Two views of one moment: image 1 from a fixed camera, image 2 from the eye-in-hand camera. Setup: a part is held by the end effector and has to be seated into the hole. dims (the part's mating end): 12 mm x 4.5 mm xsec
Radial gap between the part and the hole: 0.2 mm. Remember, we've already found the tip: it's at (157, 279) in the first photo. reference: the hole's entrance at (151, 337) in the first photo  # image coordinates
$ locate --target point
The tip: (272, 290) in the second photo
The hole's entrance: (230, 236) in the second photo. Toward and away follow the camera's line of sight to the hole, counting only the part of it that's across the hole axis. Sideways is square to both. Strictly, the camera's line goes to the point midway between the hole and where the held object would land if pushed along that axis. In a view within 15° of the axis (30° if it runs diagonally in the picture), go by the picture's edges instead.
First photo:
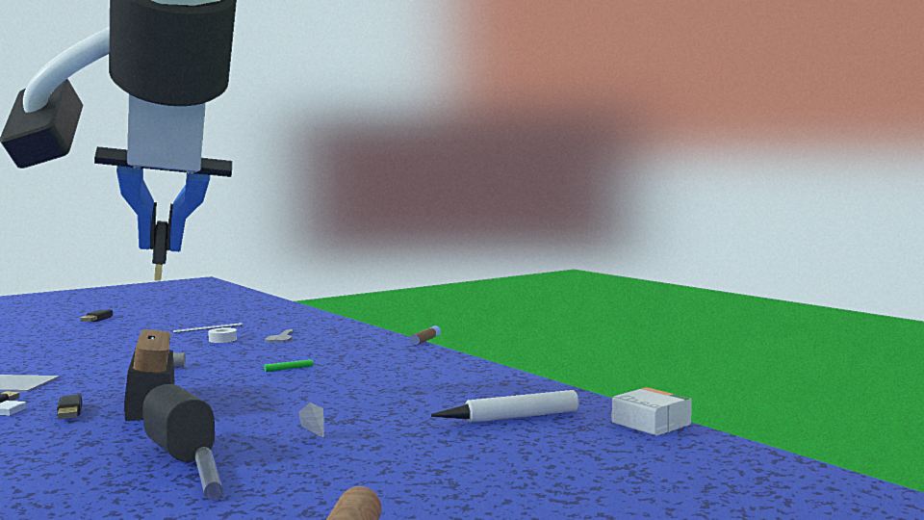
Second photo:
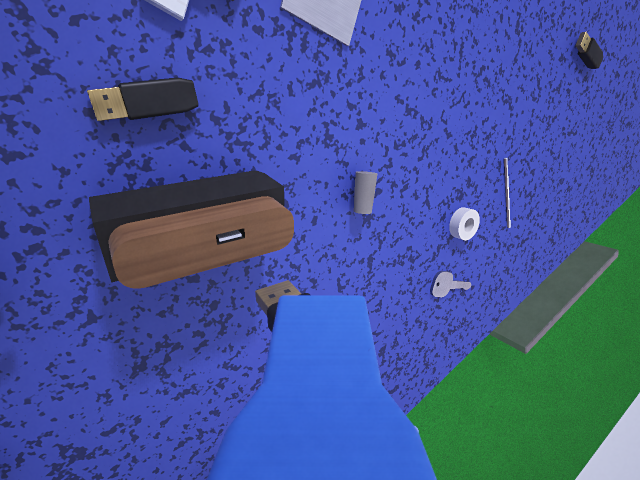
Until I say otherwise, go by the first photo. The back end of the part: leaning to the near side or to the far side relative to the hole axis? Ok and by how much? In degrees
0°
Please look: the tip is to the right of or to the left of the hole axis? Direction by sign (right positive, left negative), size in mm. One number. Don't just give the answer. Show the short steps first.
Tip at (157, 279), hole at (151, 337)
Gap along the axis ≈ 42.8 mm
Pushed straight in, it lands at (151, 337)
Its miss has a component of 0.2 px left
Scale that way ≈ 1.45 px/mm
Offset = 0.2 / 1.45 = 0.1 mm
=> -0.1
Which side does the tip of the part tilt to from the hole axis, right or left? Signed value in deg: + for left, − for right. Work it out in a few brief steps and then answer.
Tip at (157, 279)
30 mm back along its center line: (161, 238)
If it were straight, that would be at (162, 238)
The difference has a component of 1.6 px left
At about 1.46 px/mm, that's 1.6 / 1.46 = 1.1 mm
Its back end leans asin(1.1 / 30) = 2° that way, so its tip points right
=> -2
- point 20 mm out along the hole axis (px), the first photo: (154, 310)
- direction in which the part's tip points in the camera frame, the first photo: [-0.11, 0.99, 0.10]
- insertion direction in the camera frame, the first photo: [-0.14, 0.99, 0.08]
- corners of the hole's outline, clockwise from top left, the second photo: (215, 234), (244, 228), (245, 238), (217, 245)
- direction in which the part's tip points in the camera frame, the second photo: [-0.52, -0.39, 0.76]
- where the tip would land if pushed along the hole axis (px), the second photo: (228, 236)
